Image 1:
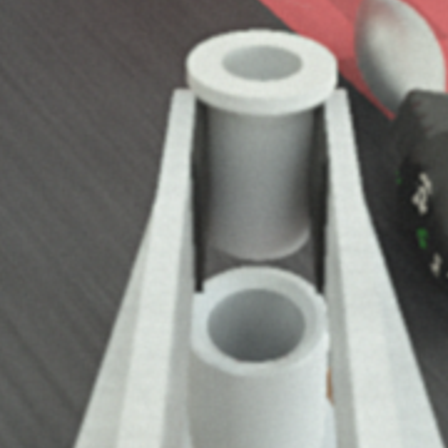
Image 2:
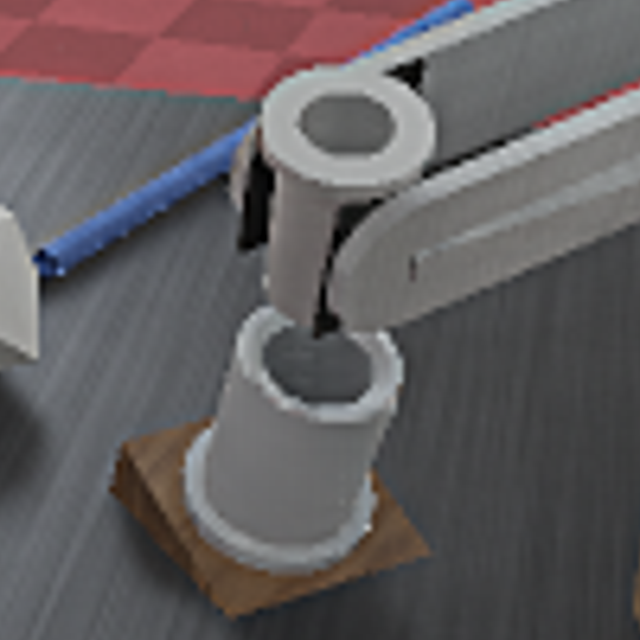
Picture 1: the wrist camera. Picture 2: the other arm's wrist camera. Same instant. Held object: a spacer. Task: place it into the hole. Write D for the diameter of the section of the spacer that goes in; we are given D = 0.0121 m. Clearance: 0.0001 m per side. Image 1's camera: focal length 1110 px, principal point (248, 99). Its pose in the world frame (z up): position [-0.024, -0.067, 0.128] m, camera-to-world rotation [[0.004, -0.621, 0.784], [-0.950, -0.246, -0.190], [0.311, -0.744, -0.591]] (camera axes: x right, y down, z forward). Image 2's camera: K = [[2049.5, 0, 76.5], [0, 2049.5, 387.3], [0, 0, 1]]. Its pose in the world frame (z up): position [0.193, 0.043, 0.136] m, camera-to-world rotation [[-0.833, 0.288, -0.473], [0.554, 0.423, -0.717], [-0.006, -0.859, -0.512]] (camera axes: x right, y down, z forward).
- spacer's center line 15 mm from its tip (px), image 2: (338, 179)
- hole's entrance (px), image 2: (321, 355)
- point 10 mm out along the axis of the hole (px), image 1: (256, 258)
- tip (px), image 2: (322, 284)
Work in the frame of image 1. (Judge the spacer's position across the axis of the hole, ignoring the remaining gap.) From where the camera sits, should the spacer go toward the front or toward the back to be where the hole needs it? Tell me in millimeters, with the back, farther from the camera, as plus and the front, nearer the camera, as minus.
-3.0 mm
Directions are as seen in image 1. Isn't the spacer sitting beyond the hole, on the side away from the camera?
Yes
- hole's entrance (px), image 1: (256, 316)
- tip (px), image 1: (257, 229)
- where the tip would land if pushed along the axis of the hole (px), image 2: (297, 363)
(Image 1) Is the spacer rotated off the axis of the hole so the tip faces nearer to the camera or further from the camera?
nearer
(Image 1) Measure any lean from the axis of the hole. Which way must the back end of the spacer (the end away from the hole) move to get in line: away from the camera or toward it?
Toward it
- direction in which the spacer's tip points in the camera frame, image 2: [-0.01, 0.63, 0.77]
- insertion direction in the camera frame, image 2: [-0.14, 0.67, 0.73]
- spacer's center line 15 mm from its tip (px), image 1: (260, 119)
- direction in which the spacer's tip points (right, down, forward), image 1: [-0.02, 0.88, 0.48]
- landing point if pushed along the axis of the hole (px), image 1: (257, 298)
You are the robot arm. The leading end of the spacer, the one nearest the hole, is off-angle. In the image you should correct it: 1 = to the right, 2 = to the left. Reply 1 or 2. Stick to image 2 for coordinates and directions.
2
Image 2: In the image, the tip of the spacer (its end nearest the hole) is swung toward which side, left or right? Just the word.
right
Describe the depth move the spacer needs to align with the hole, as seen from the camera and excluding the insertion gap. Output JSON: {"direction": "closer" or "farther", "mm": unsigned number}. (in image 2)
{"direction": "farther", "mm": 2.1}
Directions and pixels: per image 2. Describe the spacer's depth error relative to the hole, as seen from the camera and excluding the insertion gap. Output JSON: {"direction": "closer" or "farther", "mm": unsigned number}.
{"direction": "closer", "mm": 2.1}
